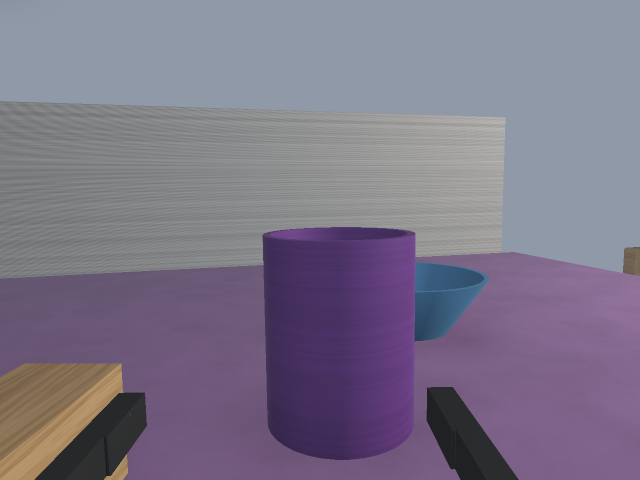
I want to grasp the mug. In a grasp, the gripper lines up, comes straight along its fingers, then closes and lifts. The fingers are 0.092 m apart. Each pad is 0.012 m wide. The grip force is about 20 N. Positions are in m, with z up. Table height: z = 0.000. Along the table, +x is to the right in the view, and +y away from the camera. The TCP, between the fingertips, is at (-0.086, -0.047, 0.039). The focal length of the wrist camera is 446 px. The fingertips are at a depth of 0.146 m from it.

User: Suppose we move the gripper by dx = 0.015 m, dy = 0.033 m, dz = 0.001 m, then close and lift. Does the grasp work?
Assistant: No
